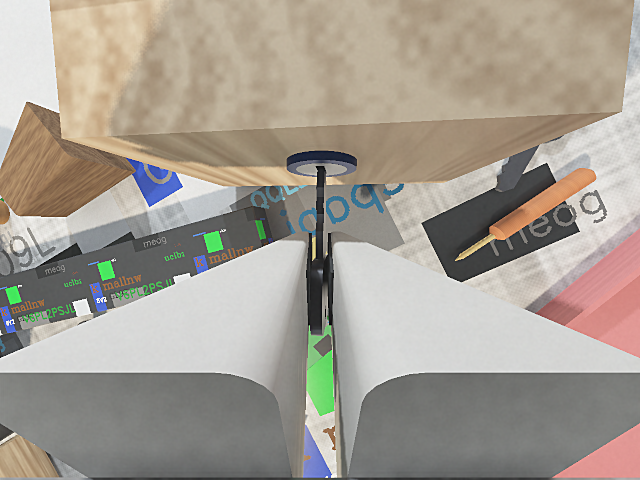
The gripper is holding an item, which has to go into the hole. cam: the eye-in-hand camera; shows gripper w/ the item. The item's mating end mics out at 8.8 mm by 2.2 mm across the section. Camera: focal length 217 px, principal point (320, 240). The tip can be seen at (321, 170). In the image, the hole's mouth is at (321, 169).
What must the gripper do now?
It's lined up and straight, so push it straight in.
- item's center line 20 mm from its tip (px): (321, 238)
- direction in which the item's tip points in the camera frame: [0.01, -1.00, -0.08]
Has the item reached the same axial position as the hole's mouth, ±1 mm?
yes
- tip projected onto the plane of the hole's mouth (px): (321, 169)
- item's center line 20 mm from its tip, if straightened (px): (321, 238)
